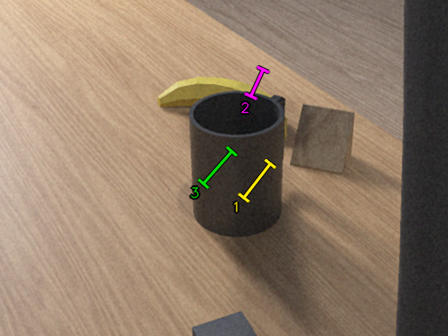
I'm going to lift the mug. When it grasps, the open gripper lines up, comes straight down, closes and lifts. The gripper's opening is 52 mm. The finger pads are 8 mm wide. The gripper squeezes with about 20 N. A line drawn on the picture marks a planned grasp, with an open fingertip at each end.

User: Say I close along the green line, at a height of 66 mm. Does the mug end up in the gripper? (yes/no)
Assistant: yes
